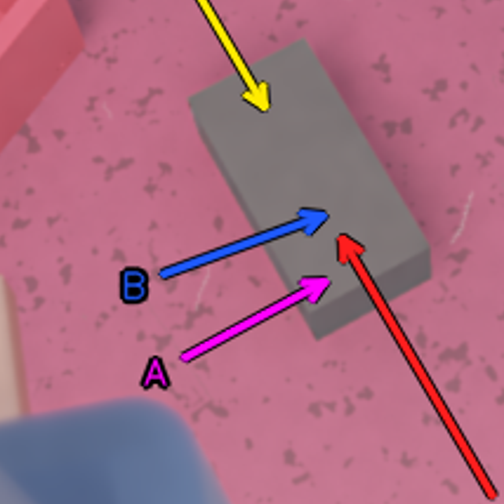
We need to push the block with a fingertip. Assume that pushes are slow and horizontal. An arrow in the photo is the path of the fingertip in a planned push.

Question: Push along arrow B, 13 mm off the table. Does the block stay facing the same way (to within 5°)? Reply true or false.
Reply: false
